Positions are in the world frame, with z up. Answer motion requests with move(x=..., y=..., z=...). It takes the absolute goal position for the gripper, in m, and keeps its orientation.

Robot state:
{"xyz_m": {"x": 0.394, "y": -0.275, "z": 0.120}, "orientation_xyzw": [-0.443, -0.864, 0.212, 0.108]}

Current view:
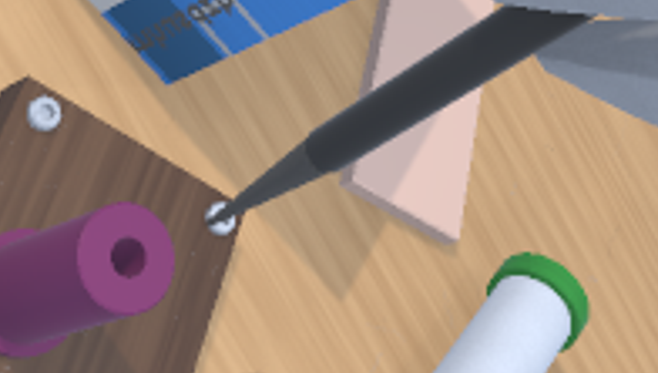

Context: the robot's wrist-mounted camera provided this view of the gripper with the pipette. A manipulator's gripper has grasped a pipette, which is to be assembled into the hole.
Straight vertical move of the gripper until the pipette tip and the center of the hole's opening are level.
move(x=0.394, y=-0.275, z=0.098)
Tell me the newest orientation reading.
[-0.443, -0.864, 0.212, 0.108]
